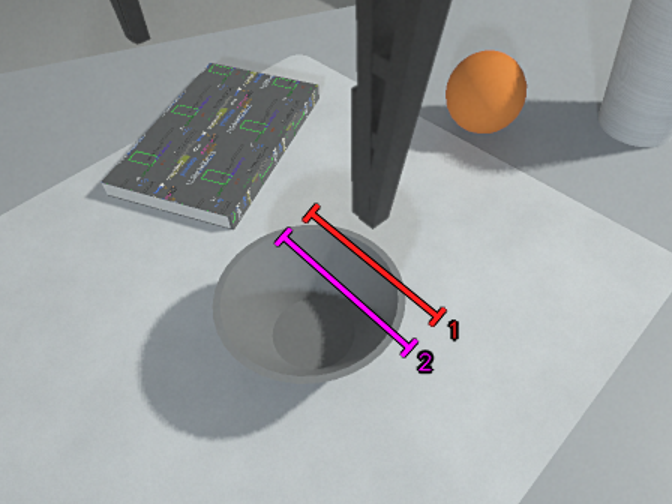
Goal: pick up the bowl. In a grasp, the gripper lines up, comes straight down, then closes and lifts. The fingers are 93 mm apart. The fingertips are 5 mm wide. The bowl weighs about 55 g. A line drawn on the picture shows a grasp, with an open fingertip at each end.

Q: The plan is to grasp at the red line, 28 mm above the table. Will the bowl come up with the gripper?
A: No
